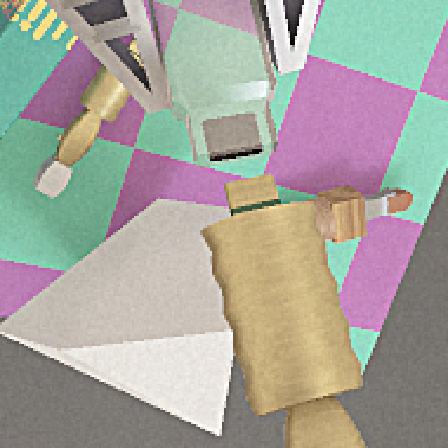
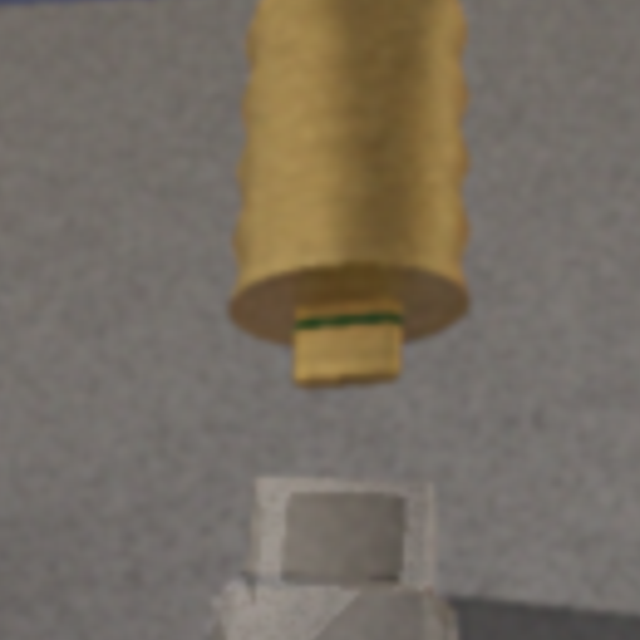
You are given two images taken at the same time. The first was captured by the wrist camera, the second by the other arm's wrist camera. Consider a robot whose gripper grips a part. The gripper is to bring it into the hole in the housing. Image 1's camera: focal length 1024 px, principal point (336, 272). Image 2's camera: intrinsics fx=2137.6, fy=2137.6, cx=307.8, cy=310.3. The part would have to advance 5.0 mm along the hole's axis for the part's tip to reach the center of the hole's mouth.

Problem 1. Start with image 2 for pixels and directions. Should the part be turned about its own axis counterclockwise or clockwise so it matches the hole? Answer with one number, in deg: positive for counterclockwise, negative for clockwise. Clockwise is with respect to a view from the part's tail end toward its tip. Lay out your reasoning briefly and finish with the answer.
Across its tip, its midline runs from (293, 385) to (399, 377)
Matched to the hole, that would run from (292, 382) to (400, 379)
So it's rolled about 5° clockwise
Final answer: 5
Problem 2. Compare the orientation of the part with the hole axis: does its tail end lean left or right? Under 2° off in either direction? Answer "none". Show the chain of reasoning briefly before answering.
Tip at (346, 381)
20 mm back along its center line: (354, 103)
If it were straight, that would be at (370, 98)
The difference has a component of 15.8 px left
At about 16.16 px/mm, that's 15.8 / 16.16 = 1.0 mm
Its tail end leans asin(1.0 / 20) = 3° that way, so its tip points right
Final answer: Left
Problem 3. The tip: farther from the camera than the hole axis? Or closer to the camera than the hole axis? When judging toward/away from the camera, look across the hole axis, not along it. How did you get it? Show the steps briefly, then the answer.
Image 2: tip at (346, 381), hole at (347, 500)
Image 1: tip at (247, 179), hole at (236, 155)
Let g be the gap along the axis, d the offset away from image 2's camera, and s the offset to the right in image 2
s ≈ -0.6 mm
In image 2 it looks 6.8 mm out along the axis: 0.9 g - 0.43 d = 6.8
In image 1 it looks 3.1 mm out along the axis: 0.95 g + 0.31 d = 3.1
Solving: g = 5.0 mm, d = -5.3 mm
Final answer: Closer
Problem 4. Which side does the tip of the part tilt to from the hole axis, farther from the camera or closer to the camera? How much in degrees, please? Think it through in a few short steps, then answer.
Tip at (346, 381)
20 mm back along its center line: (354, 103)
If it were straight, that would be at (370, 98)
The difference has a component of 5.5 px farther from the camera
At about 9.65 px/mm, that's 5.5 / 9.65 = 0.6 mm
Its tail end leans asin(0.6 / 20) = 2° that way, so its tip points closer to the camera
Final answer: 2° closer
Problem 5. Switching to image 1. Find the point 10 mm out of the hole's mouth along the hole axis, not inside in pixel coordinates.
(253, 230)
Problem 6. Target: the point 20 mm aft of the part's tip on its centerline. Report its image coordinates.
(292, 339)
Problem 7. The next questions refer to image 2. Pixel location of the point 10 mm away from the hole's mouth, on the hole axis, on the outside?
(359, 351)
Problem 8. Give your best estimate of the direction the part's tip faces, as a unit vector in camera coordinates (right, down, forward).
[-0.03, 0.84, -0.54]
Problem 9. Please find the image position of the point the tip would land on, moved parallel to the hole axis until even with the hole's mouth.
(339, 459)
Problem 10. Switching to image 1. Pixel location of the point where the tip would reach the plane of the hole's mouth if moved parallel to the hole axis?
(239, 141)
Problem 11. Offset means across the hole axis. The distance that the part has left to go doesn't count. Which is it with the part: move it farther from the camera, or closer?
Move it farther from the camera, 5.2 mm.
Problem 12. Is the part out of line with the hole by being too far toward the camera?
Yes
